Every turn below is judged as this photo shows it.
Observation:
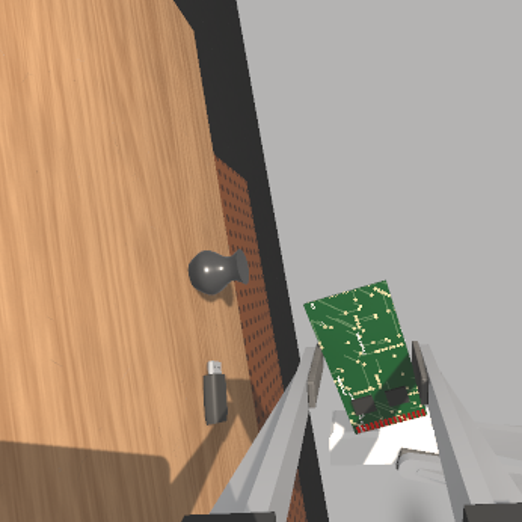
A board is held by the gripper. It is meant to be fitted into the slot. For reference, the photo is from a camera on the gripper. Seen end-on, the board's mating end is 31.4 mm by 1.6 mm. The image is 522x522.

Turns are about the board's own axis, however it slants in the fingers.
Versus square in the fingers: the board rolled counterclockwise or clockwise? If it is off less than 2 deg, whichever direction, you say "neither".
neither
